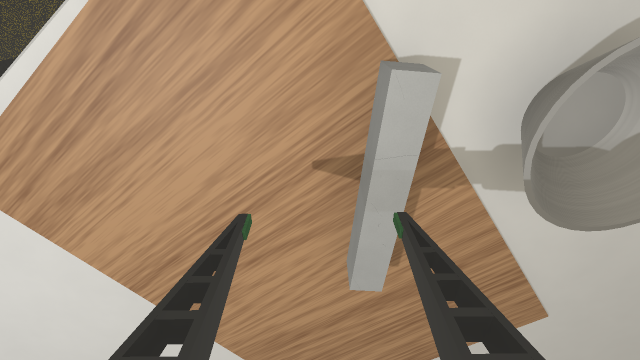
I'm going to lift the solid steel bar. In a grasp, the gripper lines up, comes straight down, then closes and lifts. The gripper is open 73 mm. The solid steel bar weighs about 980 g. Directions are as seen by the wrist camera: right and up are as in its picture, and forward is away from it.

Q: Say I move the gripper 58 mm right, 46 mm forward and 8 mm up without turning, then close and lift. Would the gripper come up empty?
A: No.

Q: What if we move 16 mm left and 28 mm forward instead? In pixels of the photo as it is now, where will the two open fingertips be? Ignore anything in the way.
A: (236, 211) and (355, 210)

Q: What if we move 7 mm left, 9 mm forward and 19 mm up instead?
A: (242, 180) and (375, 179)
